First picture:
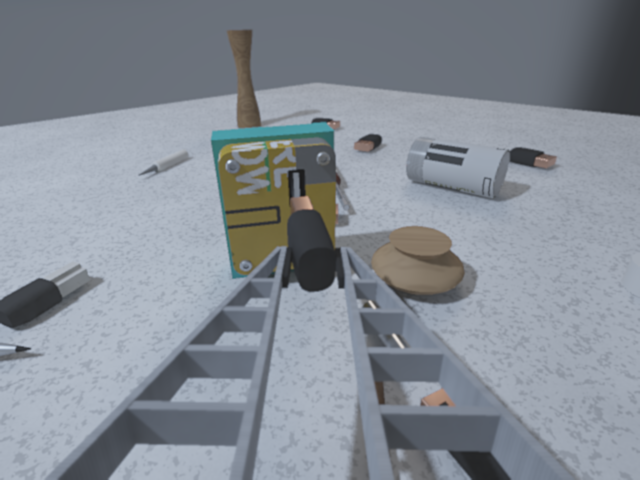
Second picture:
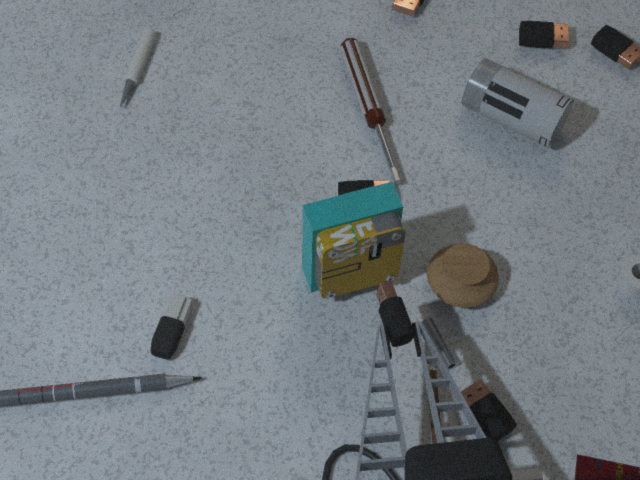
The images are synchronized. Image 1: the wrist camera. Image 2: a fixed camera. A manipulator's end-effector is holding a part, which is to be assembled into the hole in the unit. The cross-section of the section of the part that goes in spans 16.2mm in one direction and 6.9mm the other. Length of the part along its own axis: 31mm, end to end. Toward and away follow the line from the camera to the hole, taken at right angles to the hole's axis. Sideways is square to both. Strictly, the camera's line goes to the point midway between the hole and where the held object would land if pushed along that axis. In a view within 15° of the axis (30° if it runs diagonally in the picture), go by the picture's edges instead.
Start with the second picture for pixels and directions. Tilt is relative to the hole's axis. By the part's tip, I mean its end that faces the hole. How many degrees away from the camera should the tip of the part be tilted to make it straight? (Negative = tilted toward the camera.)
5.8°
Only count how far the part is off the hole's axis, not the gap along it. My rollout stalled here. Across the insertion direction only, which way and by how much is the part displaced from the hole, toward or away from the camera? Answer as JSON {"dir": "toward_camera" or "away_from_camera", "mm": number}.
{"dir": "away_from_camera", "mm": 2.0}
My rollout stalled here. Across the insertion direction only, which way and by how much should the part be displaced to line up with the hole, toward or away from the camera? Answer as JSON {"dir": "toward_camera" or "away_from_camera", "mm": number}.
{"dir": "toward_camera", "mm": 2.0}
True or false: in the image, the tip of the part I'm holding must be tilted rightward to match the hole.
False
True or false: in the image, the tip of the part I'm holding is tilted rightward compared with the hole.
True
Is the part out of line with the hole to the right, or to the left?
left
